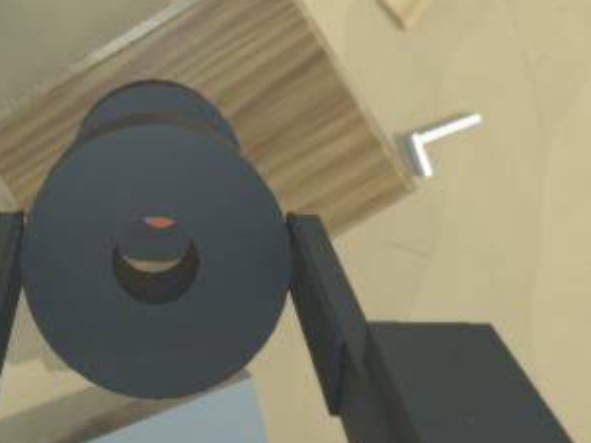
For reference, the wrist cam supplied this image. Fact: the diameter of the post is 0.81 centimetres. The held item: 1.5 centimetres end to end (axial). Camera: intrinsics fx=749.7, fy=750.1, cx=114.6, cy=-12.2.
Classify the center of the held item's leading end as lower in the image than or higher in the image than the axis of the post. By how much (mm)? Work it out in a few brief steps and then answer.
Leading end at [152, 233], post at [160, 205]
Gap along the axis ≈ 15.9 mm
Pushed straight on, it lands at [150, 209]
Its miss has a component of 3.3 px down in the image
Scale that way ≈ 5.29 px/mm
Offset = 3.3 / 5.29 = 0.6 mm
=> lower, 0.6 mm
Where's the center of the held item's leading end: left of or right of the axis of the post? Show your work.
Leading end at [152, 233], post at [160, 205]
Gap along the axis ≈ 15.9 mm
Pushed straight on, it lands at [150, 209]
Its miss has a component of 9.8 px left
Scale that way ≈ 5.24 px/mm
Offset = 9.8 / 5.24 = 1.9 mm
=> left
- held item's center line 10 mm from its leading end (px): [154, 251]
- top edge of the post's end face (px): [160, 184]
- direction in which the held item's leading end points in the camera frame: [0.02, 0.05, 1.00]
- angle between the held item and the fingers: 16°
